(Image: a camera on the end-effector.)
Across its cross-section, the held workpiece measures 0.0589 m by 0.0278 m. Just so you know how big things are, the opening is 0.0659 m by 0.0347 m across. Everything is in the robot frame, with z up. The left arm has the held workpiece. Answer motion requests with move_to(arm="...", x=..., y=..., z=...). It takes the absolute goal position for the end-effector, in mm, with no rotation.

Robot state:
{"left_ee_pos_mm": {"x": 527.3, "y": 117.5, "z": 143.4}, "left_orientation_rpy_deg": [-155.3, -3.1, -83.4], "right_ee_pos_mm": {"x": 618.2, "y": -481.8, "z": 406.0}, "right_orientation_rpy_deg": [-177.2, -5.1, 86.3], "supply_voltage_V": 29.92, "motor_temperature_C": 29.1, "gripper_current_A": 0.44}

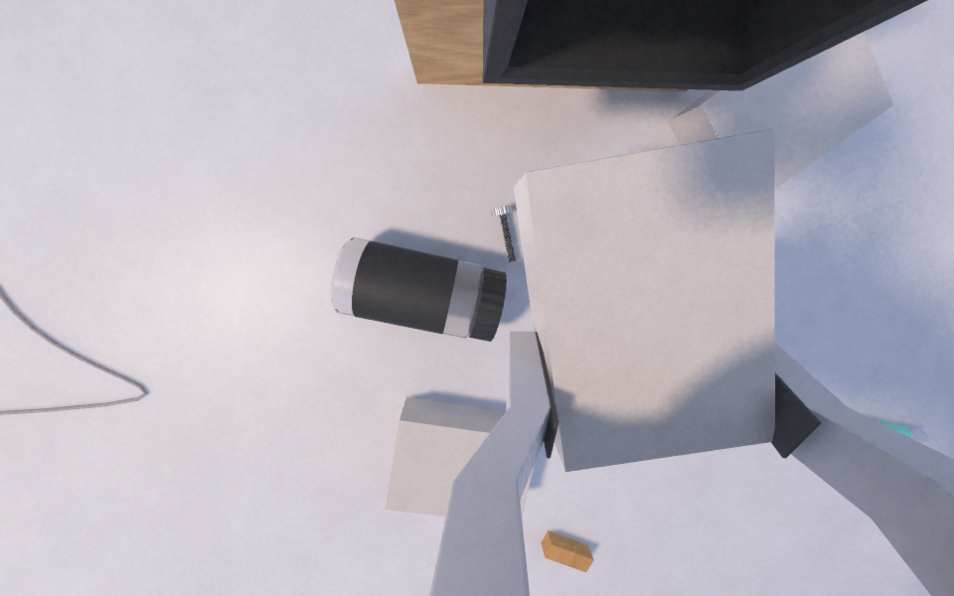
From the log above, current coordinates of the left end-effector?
{"x": 527.3, "y": 117.5, "z": 143.4}
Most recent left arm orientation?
[-155.3, -3.1, -83.4]
